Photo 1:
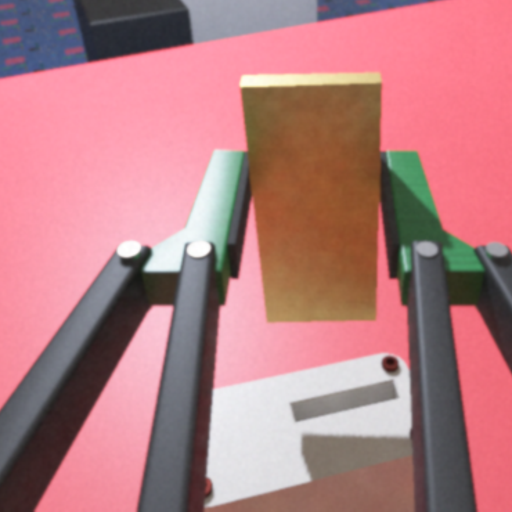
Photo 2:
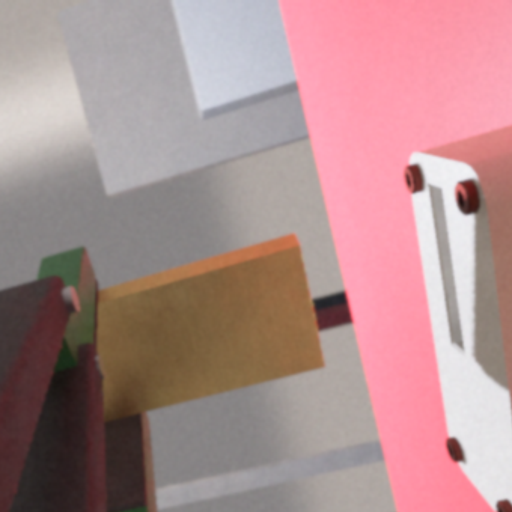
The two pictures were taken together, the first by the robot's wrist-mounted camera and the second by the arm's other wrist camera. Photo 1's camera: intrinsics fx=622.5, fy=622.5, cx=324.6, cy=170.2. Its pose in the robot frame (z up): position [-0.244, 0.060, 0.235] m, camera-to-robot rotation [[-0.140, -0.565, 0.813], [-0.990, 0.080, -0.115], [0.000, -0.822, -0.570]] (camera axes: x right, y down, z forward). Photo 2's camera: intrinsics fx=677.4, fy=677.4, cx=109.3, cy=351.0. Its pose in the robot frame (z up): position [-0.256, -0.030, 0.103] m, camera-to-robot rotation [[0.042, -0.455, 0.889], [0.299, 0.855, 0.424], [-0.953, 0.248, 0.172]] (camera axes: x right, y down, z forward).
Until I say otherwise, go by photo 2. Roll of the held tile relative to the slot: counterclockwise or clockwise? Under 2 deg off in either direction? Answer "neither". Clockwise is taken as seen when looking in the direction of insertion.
clockwise
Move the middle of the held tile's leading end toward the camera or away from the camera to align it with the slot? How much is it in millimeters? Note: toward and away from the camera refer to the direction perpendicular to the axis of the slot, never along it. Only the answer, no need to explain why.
toward, 15.4 mm
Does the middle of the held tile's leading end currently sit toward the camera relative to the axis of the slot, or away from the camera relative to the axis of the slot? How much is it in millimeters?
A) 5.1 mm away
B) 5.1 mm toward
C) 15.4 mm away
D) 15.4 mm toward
C
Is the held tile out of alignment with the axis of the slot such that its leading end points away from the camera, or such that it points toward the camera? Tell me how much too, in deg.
toward, 2 deg
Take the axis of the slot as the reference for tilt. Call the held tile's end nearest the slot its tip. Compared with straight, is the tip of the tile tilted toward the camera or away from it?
The tip is tilted 2° toward the camera.
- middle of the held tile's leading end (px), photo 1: (321, 315)
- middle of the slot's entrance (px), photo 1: (345, 400)
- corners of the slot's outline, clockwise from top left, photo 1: (290, 403), (393, 380), (400, 397), (295, 421)
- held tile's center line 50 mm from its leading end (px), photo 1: (315, 187)
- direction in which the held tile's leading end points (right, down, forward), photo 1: [0.03, 0.83, 0.55]
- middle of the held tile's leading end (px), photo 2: (310, 302)
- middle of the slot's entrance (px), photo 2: (446, 271)
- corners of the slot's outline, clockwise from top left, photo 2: (428, 185), (441, 190), (464, 354), (451, 343)
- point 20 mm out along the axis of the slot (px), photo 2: (348, 297)
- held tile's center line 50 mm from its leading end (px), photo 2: (110, 356)
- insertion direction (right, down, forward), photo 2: [0.95, -0.25, -0.17]
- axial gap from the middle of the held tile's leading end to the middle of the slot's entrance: 25.9 mm
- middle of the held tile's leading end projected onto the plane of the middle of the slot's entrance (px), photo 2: (424, 273)
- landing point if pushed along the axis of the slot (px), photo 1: (321, 366)
